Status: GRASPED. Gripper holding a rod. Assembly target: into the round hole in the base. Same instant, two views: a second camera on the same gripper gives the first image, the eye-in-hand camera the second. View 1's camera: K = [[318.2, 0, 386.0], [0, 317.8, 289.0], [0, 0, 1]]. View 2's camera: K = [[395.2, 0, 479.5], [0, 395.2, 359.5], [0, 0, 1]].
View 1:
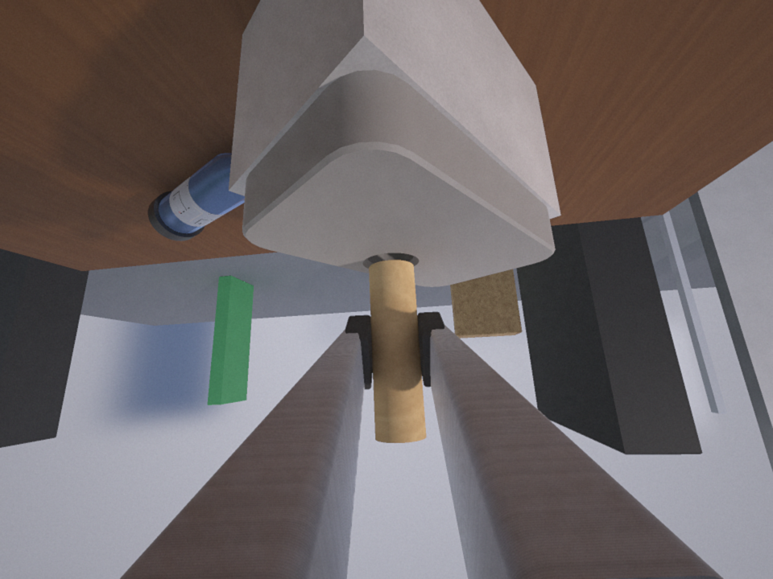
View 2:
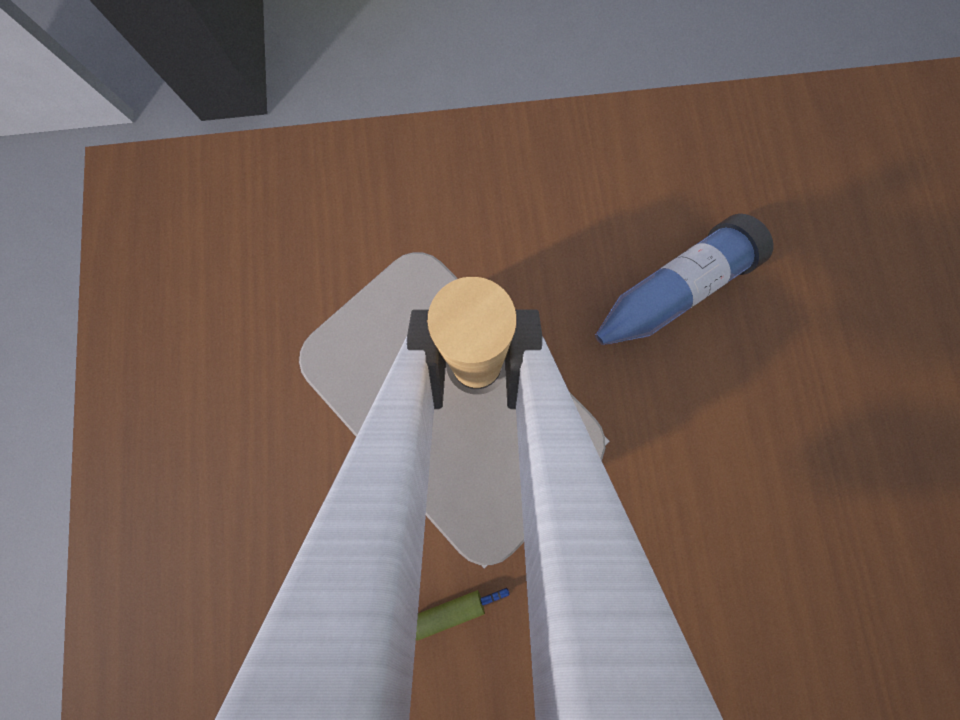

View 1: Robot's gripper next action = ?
It's lined up and straight, so push it straight in.
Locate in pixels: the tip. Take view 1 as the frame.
(391,267)
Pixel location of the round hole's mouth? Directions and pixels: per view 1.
(390,262)
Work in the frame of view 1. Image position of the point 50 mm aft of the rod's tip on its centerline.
(399,413)
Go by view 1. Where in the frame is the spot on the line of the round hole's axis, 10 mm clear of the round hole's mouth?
(392,289)
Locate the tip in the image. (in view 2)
(476,362)
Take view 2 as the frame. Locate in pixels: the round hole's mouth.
(476,363)
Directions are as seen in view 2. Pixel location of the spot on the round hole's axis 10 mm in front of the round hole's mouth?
(476,358)
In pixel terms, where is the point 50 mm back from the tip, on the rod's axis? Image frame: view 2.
(472,328)
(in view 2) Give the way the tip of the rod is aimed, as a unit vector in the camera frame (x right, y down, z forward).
[0.01, 0.15, 0.99]
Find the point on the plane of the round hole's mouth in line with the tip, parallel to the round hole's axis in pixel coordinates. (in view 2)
(476,363)
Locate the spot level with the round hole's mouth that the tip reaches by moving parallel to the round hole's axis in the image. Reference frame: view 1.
(390,262)
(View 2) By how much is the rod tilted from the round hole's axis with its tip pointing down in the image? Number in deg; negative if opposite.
-0.4
